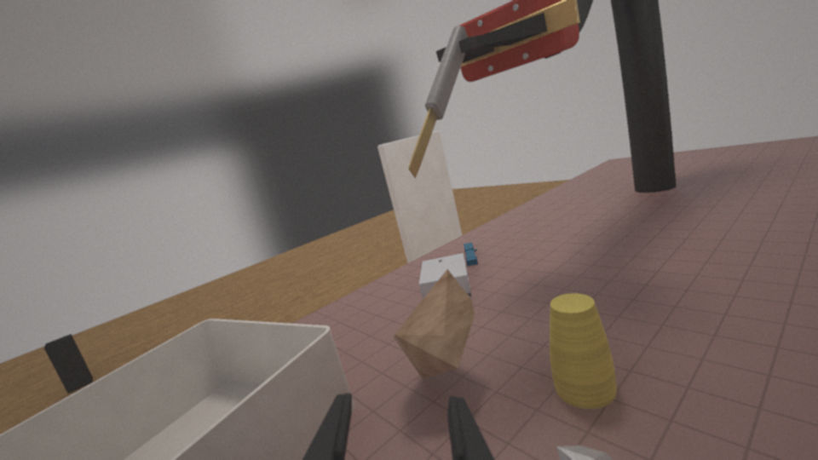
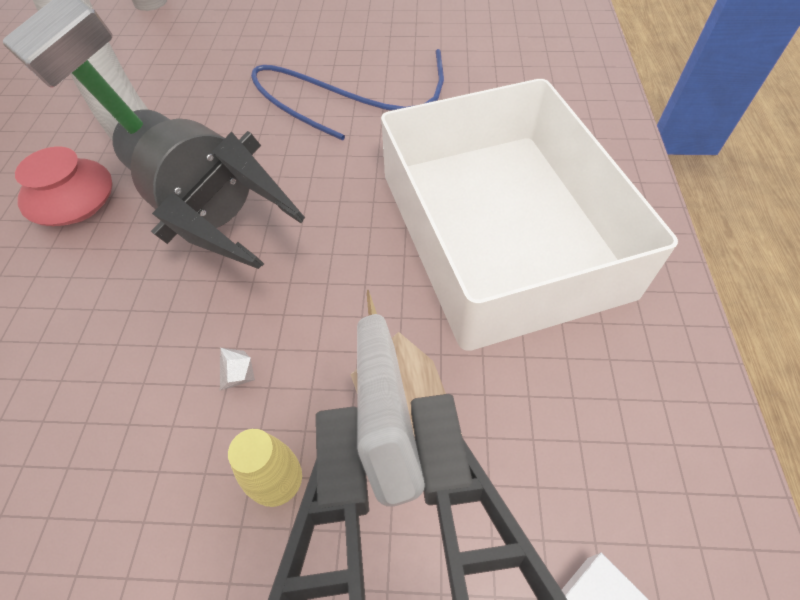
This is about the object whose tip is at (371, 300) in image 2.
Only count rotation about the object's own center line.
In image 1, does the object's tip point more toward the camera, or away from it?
toward
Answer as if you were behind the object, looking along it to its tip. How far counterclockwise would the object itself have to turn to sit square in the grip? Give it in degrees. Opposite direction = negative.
-12
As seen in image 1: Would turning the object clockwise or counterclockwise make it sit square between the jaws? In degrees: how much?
counterclockwise, 12°
